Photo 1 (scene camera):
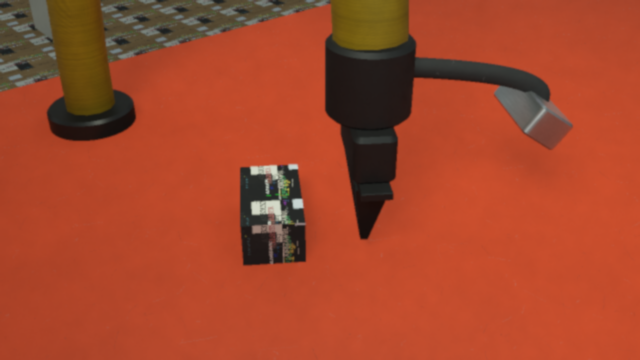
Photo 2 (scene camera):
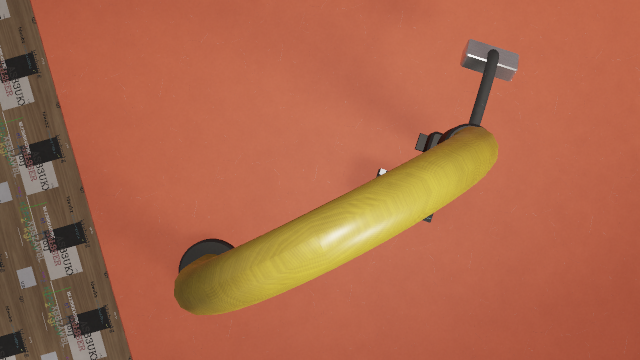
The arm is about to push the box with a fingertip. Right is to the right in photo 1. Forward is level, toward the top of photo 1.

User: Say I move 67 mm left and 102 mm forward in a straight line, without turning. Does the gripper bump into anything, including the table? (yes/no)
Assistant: yes
